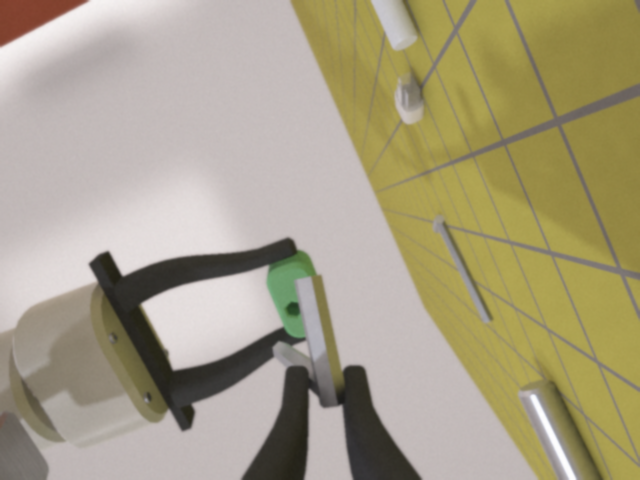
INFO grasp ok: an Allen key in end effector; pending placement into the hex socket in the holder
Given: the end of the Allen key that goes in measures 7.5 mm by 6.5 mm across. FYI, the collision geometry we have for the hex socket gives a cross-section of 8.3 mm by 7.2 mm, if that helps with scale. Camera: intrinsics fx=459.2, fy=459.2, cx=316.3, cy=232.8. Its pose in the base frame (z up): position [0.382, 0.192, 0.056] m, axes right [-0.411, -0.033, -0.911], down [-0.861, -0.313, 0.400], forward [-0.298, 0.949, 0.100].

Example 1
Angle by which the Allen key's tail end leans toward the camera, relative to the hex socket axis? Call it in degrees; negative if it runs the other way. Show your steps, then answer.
Tip at x=280, y=350
50 mm back along its center line: x=305, y=368
If it were straight, that would be at x=275, y=438
The difference has a component of 57.9 px toward the camera
At about 2.68 px/mm, that's 57.9 / 2.68 = 21.6 mm
Its tail end leans asin(21.6 / 50) = 26° that way, so its tip points away from the camera
Answer: 26
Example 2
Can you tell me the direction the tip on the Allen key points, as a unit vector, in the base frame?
[-0.30, 0.88, 0.36]
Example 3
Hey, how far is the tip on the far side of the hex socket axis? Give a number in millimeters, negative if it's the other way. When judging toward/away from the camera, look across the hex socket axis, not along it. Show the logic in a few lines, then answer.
Tip at x=280, y=350, hex socket at x=294, y=309
Gap along the axis ≈ 26.3 mm
Pushed straight in, it lands at x=282, y=319
Its miss has a component of 9.9 px away from the camera
Scale that way ≈ 1.91 px/mm
Offset = 9.9 / 1.91 = 5.2 mm
Answer: 5.2
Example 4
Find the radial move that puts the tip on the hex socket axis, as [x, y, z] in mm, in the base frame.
[2.2, 0.0, -7.0]
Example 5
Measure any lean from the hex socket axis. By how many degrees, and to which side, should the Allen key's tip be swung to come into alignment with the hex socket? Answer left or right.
10 degrees, right
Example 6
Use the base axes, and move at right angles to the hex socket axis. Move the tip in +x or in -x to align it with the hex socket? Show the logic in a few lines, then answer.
Move right ≈ 5.2 mm, along [-0.46, 0.01, -0.89]
Move away from the camera ≈ -5.2 mm, along [-0.89, 0.00, 0.46]
x: 5.2 × -0.46 + -5.2 × -0.89 = 2.2 mm
Answer: +x
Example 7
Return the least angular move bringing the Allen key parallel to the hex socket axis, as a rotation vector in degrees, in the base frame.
[-21, 0, -18]
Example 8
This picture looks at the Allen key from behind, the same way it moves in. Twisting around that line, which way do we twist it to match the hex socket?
Counterclockwise.
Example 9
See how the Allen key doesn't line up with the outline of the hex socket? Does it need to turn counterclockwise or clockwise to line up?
counterclockwise
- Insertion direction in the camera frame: [-0.04, -0.31, 0.95]
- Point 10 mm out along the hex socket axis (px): x=294, y=320
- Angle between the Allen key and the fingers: 24 degrees
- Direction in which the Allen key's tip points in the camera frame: [-0.23, 0.13, 0.96]
